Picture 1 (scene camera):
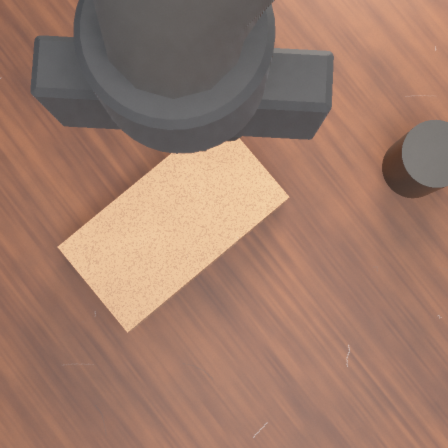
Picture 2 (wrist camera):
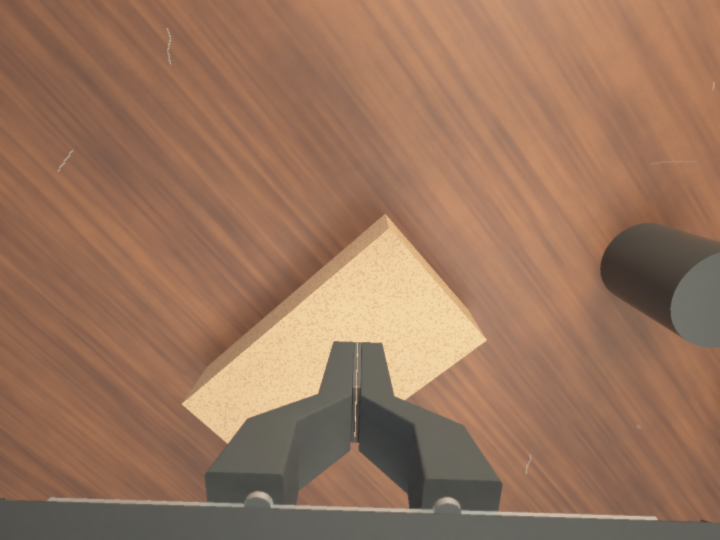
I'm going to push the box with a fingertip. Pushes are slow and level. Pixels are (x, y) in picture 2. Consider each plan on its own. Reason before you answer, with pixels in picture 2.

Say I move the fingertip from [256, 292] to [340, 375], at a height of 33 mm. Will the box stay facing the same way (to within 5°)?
Center of mass: [332, 354]
The line of the push goes through the center of mass.
That leaves almost no lever to turn it.
Answer: Yes

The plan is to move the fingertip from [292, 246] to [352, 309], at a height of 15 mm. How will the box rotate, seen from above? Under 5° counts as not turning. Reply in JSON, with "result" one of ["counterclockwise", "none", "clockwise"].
Center of mass: [332, 354]
Looking along the push, its line passes 26 mm left of the center of mass.
Pushing on the left turns it clockwise.
Answer: {"result": "clockwise"}

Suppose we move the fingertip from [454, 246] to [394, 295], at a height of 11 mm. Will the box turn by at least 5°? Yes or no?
Center of mass: [332, 354]
Looking along the push, its line passes 1 mm right of the center of mass.
That leaves almost no lever to turn it.
Answer: No
